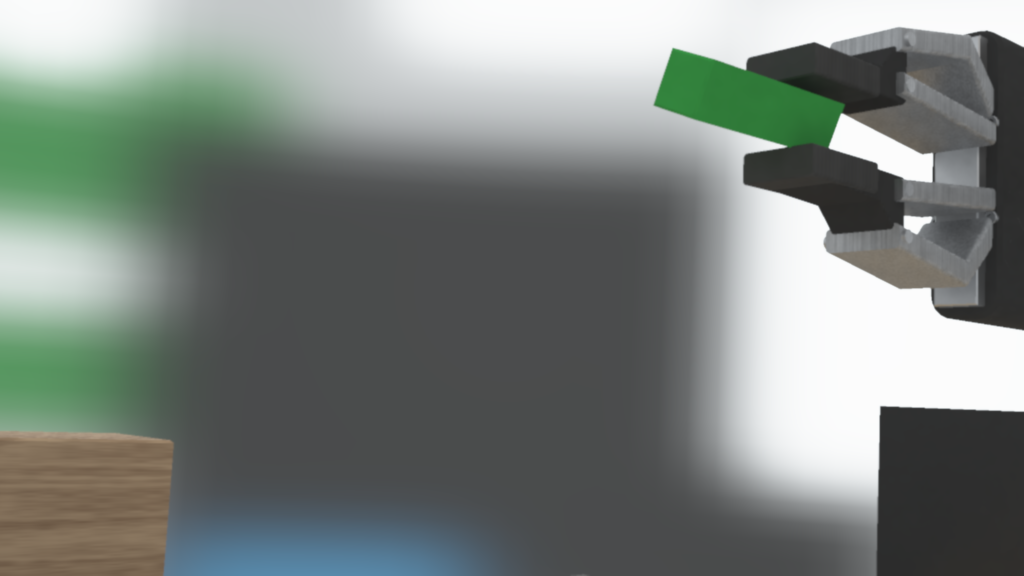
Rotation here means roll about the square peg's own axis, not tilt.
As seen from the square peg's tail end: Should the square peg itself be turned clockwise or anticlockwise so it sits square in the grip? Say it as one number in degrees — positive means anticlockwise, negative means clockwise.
-23
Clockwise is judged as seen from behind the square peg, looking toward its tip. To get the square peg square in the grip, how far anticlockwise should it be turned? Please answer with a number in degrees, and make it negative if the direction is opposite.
-23
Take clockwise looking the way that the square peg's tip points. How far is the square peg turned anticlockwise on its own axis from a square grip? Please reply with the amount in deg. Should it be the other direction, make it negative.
23
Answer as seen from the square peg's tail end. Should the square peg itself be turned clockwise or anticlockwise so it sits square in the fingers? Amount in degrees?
clockwise, 23°
